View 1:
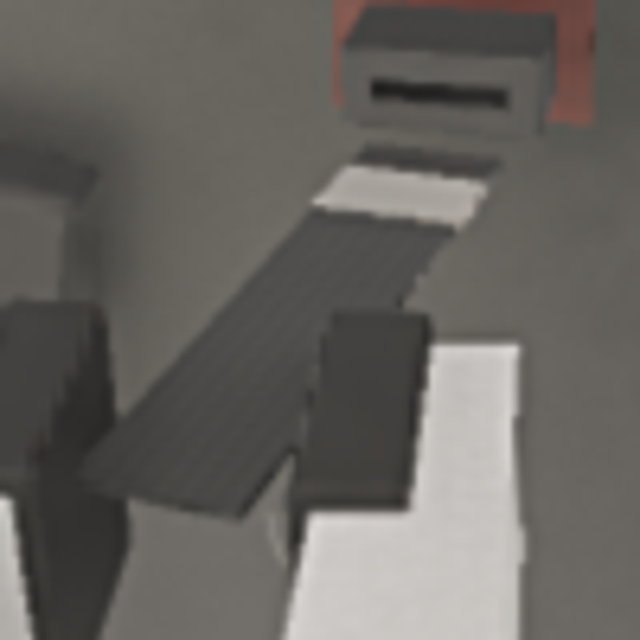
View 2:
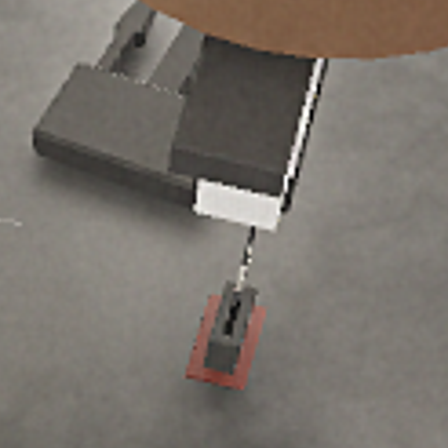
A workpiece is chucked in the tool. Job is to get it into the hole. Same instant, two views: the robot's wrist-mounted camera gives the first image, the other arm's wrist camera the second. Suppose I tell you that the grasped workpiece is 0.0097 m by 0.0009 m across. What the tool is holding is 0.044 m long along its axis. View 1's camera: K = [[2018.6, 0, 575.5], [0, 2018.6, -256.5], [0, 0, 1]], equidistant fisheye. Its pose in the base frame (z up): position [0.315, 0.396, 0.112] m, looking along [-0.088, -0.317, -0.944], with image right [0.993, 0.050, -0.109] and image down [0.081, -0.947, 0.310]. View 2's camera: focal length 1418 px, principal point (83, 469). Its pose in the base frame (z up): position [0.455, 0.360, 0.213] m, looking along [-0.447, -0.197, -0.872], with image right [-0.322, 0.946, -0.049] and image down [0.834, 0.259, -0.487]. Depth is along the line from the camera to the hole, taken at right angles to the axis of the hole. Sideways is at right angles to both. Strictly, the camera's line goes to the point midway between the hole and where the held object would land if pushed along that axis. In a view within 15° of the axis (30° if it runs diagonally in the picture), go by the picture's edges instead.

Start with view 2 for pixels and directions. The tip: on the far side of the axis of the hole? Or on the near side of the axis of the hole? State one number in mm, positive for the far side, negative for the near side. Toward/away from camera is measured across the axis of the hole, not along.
-2
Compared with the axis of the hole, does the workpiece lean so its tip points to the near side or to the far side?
near side
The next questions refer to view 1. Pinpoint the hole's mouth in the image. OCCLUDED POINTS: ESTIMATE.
(439, 95)
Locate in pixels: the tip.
(435, 156)
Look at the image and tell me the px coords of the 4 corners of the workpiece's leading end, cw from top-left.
(369, 142), (502, 158), (502, 171), (369, 154)
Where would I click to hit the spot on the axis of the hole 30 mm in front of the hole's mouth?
(356, 285)
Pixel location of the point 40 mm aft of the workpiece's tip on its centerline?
(187, 458)
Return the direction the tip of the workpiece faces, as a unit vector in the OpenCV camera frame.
[0.26, -0.22, 0.94]
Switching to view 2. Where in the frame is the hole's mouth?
(233, 313)
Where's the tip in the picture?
(239, 288)
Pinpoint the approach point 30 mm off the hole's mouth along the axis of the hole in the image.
(255, 219)
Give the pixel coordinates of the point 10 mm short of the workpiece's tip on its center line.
(247, 250)
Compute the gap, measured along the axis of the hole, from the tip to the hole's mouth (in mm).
11 mm
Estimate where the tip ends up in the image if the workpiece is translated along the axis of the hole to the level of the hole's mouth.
(231, 319)
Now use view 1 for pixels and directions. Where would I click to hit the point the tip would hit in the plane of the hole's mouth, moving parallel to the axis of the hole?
(460, 96)
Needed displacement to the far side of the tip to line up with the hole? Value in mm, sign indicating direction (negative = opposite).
1
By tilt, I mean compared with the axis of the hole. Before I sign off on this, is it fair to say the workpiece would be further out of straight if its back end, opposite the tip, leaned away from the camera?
Yes
